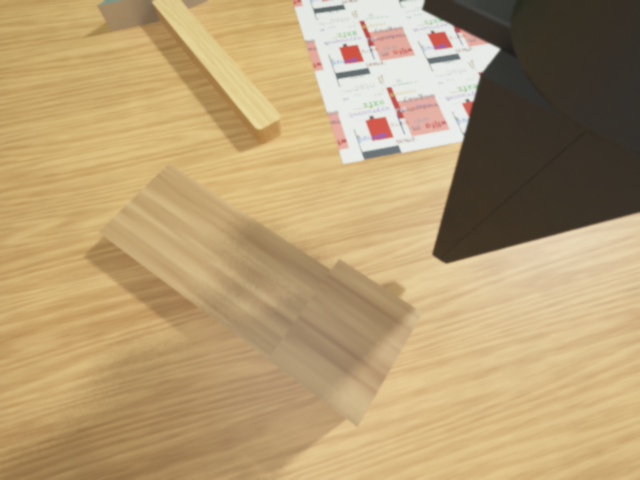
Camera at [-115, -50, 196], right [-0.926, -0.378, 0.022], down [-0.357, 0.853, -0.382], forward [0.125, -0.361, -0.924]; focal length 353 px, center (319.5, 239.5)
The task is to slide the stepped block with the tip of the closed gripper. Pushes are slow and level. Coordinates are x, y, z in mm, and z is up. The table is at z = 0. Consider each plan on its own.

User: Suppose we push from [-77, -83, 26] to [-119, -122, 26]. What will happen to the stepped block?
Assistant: It slides along with almost no turn.

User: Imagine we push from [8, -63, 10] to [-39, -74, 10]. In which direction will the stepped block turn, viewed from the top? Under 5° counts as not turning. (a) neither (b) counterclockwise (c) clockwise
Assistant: c

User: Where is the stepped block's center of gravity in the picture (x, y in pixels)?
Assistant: [273, 293]

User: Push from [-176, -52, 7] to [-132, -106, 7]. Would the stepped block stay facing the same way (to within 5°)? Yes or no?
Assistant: No

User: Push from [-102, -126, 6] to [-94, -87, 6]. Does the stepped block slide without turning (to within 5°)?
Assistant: No.

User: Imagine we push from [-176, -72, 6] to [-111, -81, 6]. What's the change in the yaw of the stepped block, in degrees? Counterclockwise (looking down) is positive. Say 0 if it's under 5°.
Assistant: 0

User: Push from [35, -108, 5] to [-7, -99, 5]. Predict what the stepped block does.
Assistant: It slides along with almost no turn.

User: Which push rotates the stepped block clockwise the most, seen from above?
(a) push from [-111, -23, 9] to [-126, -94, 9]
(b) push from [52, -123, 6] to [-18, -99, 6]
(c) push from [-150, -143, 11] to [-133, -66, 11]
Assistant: (c)

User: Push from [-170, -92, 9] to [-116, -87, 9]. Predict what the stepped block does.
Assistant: It slides along with almost no turn.

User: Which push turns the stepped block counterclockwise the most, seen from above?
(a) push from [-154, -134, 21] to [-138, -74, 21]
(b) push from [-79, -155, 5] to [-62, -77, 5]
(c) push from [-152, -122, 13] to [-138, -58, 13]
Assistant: (b)

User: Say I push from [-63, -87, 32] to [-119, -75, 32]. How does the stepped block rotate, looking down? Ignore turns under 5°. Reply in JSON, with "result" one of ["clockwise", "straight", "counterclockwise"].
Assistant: {"result": "straight"}

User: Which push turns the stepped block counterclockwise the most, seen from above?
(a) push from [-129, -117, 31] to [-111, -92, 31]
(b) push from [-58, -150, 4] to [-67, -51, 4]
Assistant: (b)
